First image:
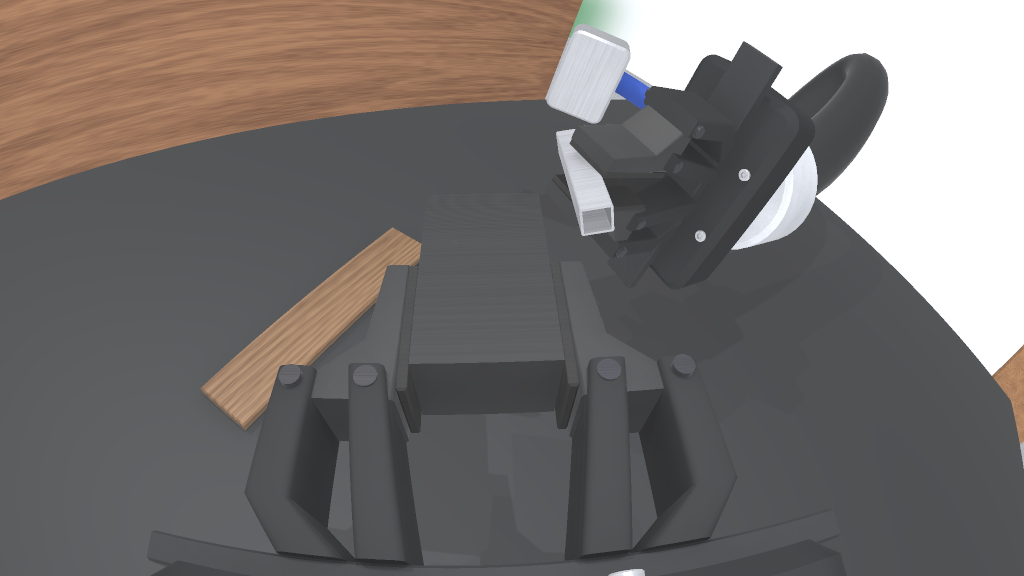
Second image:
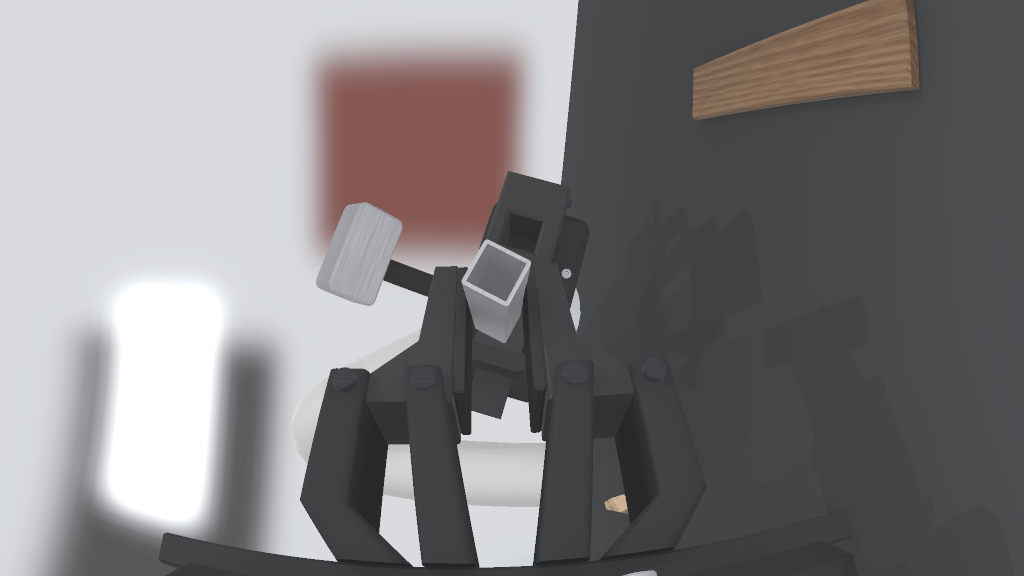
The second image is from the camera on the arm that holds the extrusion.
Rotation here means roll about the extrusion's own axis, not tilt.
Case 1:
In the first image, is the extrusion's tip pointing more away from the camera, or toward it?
Toward
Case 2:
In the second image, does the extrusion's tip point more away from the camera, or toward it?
Away
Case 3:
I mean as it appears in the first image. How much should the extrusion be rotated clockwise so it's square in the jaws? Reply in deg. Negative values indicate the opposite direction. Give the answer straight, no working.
30
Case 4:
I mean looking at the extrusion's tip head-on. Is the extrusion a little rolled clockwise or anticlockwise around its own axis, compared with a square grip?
Anticlockwise
